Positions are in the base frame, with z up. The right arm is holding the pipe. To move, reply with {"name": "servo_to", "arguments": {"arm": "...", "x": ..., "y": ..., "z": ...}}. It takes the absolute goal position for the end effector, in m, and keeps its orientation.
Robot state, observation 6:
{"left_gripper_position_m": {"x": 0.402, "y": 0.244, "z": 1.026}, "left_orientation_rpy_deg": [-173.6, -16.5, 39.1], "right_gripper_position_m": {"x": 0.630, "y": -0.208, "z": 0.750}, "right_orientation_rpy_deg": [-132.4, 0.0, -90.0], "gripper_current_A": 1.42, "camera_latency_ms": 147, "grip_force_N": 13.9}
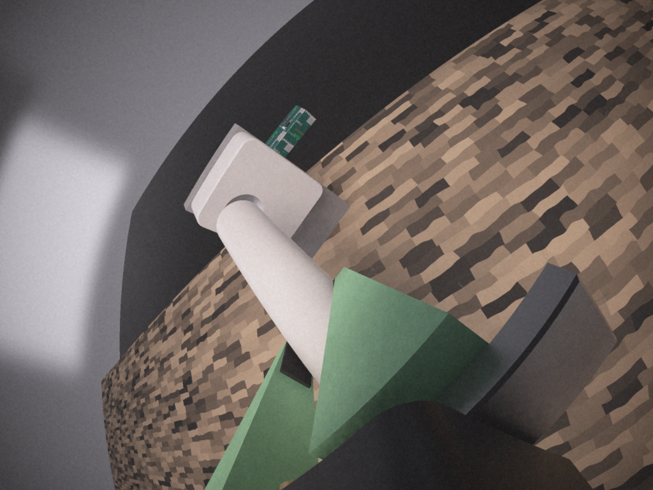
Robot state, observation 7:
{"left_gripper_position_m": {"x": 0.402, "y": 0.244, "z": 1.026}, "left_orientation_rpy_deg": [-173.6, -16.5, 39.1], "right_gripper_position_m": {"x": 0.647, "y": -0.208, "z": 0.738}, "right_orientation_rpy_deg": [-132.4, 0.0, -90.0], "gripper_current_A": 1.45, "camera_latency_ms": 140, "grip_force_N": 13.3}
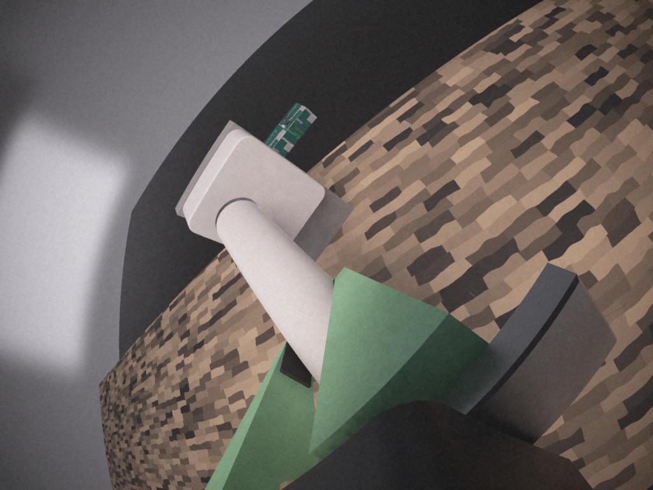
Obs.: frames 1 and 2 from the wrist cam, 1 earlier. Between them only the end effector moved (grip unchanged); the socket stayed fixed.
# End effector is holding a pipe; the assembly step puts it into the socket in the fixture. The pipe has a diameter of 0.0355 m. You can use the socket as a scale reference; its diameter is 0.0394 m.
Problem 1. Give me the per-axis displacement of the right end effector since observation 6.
{"x": 0.017, "y": 0.000, "z": -0.012}

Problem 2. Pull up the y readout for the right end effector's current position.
-0.208 m
